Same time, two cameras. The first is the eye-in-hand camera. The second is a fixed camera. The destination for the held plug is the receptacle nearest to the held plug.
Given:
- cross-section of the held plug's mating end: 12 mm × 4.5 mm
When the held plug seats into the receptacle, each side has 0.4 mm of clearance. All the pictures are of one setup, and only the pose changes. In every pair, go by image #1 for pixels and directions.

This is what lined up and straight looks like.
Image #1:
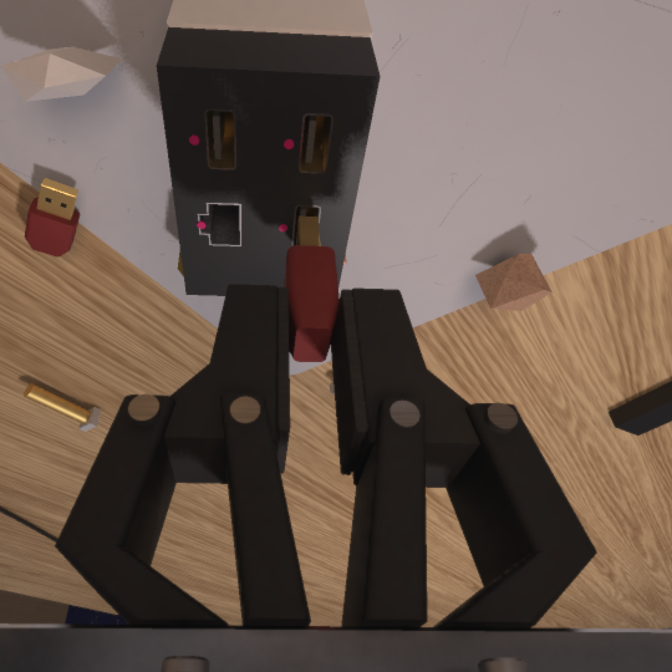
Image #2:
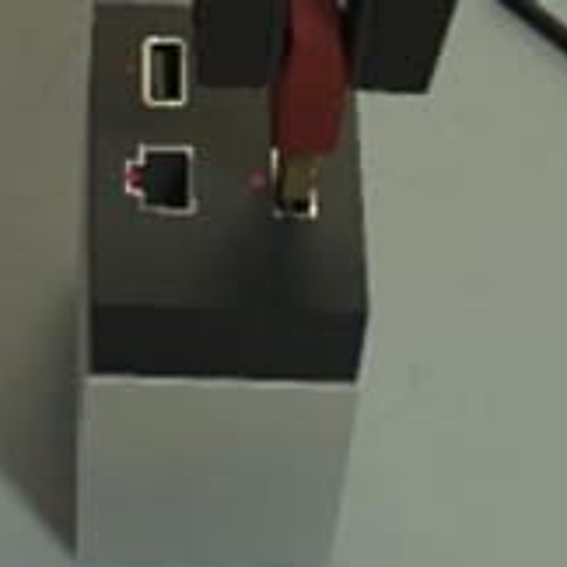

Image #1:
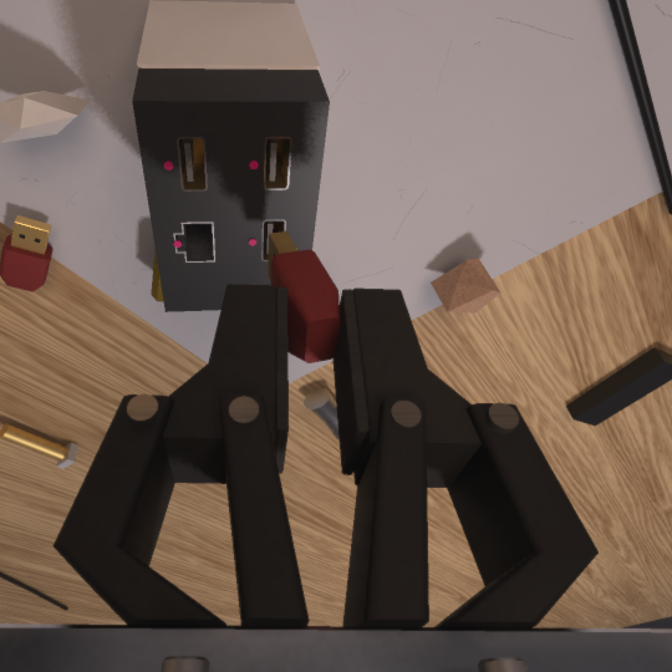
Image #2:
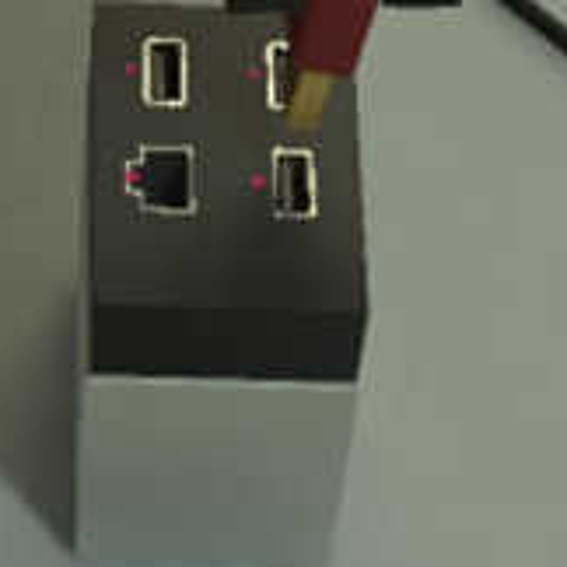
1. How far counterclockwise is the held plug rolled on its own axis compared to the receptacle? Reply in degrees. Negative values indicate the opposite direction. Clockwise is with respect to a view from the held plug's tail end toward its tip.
0

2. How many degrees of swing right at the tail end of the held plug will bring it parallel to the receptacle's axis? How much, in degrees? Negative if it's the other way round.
-11

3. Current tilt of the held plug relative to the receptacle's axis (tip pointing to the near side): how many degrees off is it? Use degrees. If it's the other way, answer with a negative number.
-5

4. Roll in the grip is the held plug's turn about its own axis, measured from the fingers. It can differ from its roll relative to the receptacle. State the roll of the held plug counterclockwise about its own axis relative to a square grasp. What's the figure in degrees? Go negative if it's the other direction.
2

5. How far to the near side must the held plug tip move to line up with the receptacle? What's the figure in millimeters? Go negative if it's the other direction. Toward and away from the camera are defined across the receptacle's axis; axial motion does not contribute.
-5.2
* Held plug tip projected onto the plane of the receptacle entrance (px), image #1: (272, 224)
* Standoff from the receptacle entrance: 11.6 mm

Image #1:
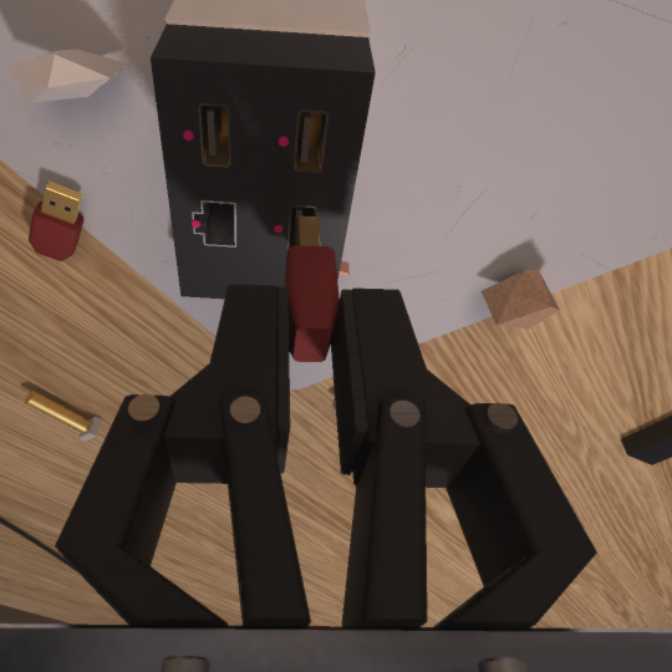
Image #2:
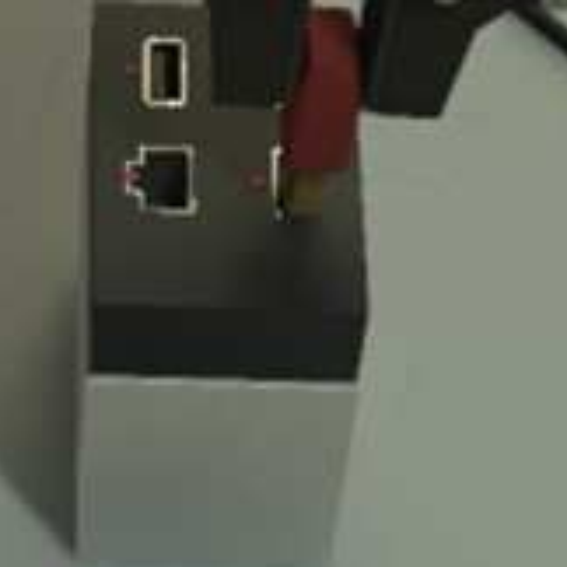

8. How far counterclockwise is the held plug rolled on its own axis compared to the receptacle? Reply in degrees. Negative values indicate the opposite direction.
0

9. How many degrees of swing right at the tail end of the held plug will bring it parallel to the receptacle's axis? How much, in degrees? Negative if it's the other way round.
-2

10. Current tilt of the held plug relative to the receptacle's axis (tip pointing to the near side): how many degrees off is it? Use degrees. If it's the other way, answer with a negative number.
2

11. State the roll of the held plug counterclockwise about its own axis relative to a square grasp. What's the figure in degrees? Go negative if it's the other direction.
0

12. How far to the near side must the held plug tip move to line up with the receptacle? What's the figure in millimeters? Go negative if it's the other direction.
1.1
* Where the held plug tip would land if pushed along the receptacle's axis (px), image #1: (306, 233)
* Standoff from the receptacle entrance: 0.9 mm

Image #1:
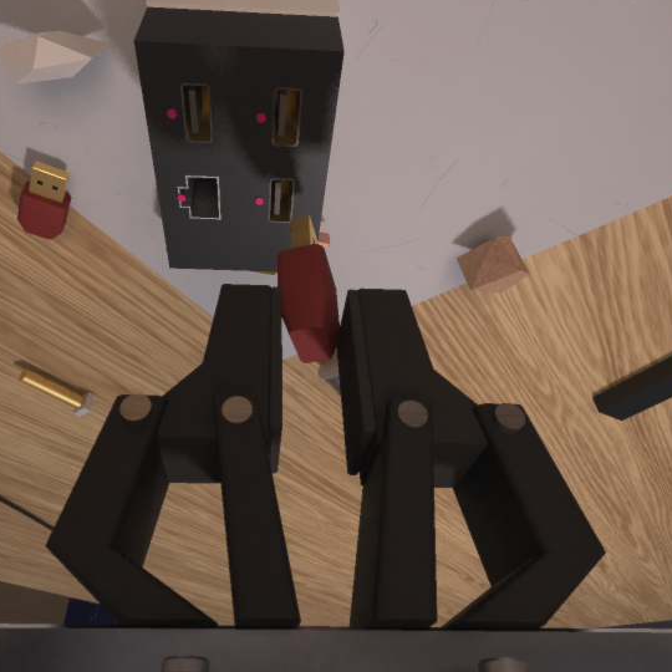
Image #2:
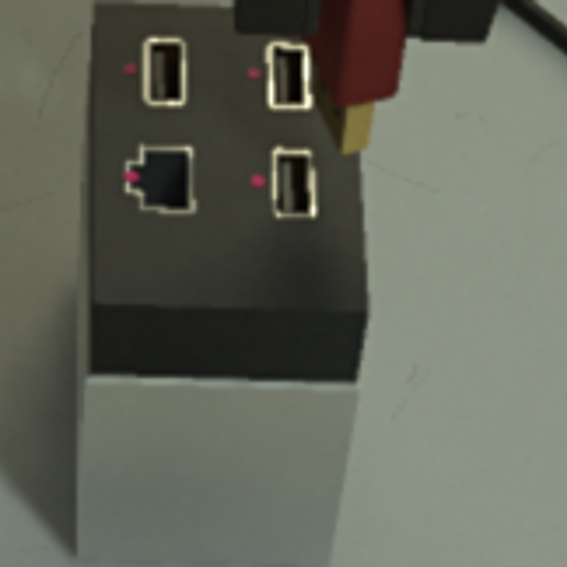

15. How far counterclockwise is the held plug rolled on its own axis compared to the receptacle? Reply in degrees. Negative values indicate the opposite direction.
19

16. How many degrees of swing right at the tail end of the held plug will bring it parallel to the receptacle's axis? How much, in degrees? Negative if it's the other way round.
0

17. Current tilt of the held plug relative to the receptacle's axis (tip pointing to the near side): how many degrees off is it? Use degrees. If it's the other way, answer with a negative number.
0

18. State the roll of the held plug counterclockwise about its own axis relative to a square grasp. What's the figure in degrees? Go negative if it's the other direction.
19

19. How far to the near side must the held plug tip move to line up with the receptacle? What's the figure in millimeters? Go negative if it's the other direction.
0.3
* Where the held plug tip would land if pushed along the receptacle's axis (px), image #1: (304, 201)
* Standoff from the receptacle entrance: 12.9 mm
